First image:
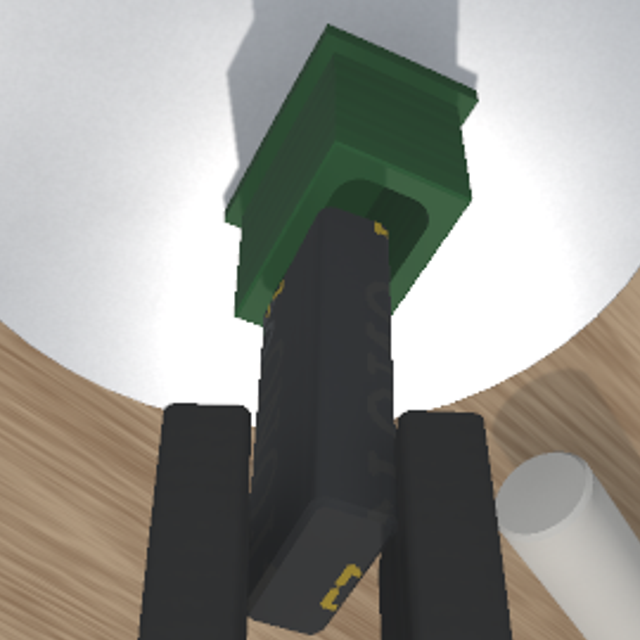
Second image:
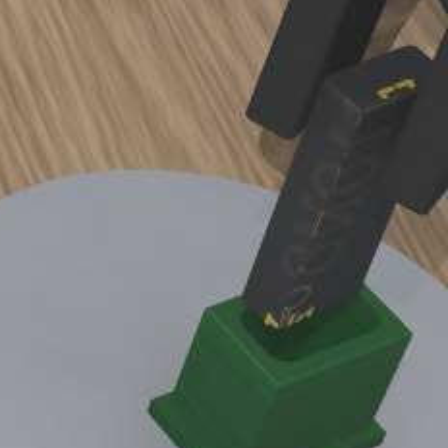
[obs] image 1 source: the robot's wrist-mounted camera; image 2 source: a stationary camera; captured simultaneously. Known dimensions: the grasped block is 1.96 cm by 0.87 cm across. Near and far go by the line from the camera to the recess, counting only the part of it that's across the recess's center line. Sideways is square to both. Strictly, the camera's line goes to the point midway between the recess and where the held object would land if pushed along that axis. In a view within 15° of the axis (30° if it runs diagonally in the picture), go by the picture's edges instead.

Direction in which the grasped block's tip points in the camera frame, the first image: [0.01, -0.80, 0.60]
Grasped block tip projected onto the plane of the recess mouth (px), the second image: [294, 309]
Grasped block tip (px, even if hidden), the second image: [300, 295]
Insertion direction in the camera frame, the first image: [0.00, -0.79, 0.61]
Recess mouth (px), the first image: [348, 261]

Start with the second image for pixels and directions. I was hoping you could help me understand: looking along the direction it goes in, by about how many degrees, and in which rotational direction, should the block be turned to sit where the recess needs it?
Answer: 2.7° clockwise

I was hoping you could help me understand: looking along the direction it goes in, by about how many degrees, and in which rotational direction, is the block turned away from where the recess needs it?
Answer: 2.7° counterclockwise
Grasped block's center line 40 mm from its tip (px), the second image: [375, 105]

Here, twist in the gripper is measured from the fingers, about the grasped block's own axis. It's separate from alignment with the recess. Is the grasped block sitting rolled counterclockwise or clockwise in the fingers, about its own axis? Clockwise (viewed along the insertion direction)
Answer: Clockwise
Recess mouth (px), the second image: [310, 319]
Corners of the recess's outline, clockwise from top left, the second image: [231, 313], [339, 273], [388, 324], [280, 367]
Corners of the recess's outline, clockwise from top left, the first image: [346, 170], [439, 210], [350, 342], [263, 310]
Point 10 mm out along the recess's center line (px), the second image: [329, 274]
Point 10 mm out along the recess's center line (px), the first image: [349, 312]
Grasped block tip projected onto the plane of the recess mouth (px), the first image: [324, 258]
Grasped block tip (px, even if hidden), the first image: [324, 273]

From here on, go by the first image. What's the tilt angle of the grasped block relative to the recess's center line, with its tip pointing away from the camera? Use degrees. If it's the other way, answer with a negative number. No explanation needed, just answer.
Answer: -0.6
